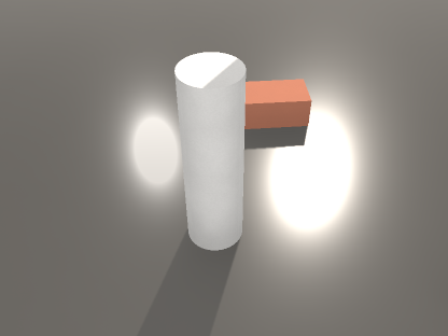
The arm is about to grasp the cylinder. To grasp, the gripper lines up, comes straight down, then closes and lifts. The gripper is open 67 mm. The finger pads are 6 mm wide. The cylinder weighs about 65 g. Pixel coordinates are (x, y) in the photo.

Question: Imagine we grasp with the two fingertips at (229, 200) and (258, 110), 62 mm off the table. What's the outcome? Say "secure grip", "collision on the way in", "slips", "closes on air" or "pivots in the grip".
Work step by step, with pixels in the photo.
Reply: Way in: clear.
The fingers overlap it by 40 mm from their tips.
Width at the pads: 27 mm
Once gripped, the pads press on it head-on.
Weight: about 65 g
Center of mass: (213, 160), 15 mm horizontally from the middle of where it's gripped
The pads can hold that.
Answer: secure grip
